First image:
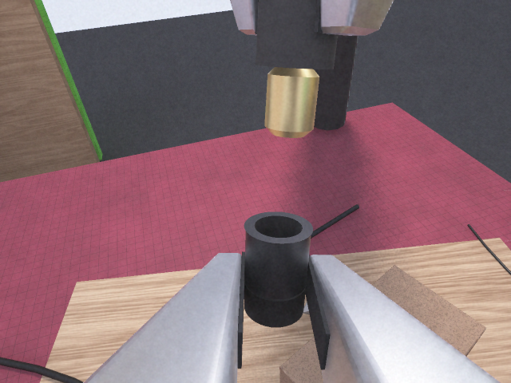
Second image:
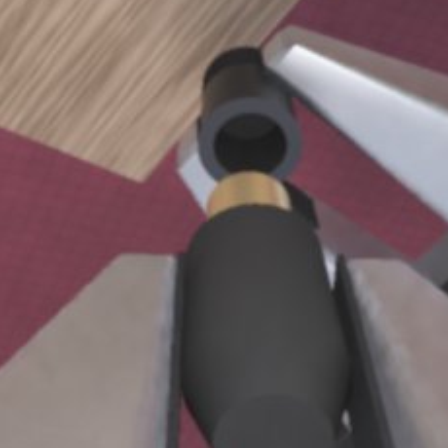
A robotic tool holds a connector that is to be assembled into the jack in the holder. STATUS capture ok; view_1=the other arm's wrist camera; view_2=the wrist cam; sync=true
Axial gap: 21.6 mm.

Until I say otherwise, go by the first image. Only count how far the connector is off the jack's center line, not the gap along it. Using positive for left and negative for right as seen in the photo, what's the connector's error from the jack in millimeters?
-1 mm

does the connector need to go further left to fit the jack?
yes

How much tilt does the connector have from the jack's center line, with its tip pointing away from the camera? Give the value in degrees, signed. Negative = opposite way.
0

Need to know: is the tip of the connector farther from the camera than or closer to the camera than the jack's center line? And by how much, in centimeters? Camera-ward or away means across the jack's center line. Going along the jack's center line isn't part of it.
Farther, 0.3 cm
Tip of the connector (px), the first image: (288, 134)
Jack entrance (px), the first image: (278, 226)
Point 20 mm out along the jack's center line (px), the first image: (283, 143)
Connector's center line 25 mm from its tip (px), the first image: (299, 6)
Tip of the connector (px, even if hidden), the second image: (247, 203)
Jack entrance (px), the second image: (250, 146)
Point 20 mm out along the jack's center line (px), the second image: (255, 214)
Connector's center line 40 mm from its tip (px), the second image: (272, 433)
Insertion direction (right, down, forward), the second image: [0.00, -0.40, 0.91]
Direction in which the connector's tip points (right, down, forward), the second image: [-0.01, -0.39, 0.92]
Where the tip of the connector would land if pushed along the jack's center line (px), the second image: (242, 130)
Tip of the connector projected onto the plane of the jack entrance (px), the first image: (282, 221)
